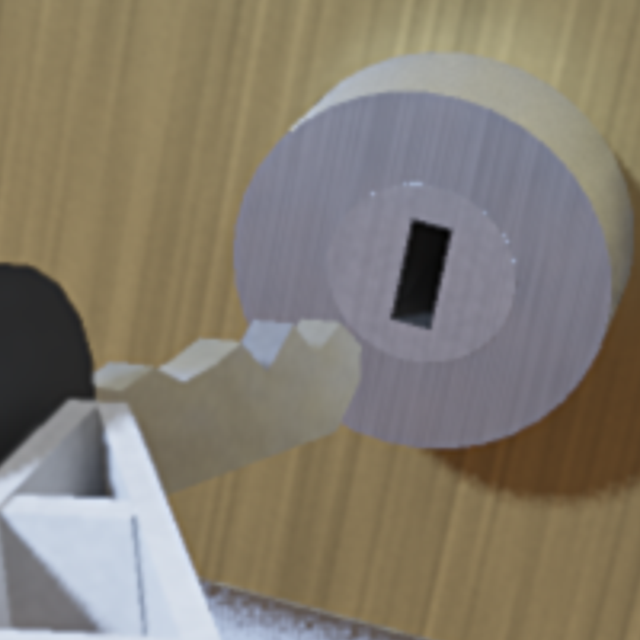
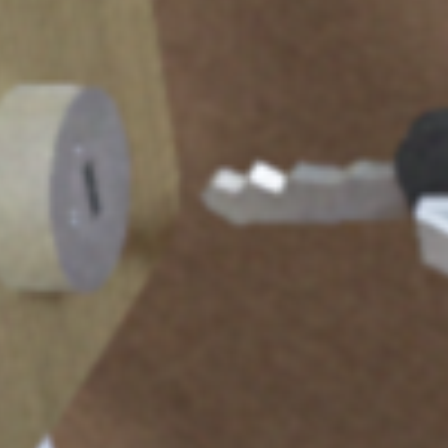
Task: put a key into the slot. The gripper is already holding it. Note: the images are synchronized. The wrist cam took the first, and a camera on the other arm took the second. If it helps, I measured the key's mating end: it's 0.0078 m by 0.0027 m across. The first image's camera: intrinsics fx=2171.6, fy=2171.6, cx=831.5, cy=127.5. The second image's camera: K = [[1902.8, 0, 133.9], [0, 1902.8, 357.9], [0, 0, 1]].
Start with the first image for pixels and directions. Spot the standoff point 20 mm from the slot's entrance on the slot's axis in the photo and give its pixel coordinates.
(342, 390)
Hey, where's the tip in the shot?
(341, 361)
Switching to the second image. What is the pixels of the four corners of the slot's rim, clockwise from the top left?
(90, 158), (100, 211), (92, 222), (82, 169)
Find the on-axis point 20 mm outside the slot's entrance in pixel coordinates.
(233, 195)
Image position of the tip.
(209, 194)
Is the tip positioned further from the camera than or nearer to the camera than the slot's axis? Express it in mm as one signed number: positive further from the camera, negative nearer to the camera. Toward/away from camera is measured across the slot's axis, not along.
-1.1
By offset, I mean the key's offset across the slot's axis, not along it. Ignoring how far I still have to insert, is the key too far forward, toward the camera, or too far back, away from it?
It's too far forward.
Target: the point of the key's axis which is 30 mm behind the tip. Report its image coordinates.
(408, 187)
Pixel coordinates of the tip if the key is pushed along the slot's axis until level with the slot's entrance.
(88, 190)
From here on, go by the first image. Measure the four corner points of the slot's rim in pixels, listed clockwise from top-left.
(411, 217), (453, 228), (431, 330), (390, 319)
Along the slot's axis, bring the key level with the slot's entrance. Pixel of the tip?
(409, 265)
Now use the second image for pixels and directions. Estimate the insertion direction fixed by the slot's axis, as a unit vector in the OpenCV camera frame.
[-0.93, -0.06, 0.36]
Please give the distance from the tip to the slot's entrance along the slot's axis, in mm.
17.1 mm
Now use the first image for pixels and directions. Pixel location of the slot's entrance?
(421, 274)
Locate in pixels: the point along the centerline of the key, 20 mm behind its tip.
(173, 414)
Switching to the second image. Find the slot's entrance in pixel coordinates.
(91, 190)
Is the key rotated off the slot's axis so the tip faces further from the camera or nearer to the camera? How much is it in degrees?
further, 18°
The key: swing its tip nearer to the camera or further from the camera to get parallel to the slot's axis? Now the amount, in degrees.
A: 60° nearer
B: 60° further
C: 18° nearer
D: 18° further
C
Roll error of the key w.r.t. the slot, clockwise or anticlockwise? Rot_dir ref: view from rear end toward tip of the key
anticlockwise
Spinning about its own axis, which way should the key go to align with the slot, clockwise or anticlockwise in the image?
It should go clockwise.
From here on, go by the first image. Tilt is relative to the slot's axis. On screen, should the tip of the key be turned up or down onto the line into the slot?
up
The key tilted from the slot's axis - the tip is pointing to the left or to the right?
right
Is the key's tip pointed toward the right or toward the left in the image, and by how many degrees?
Toward the right, 10°
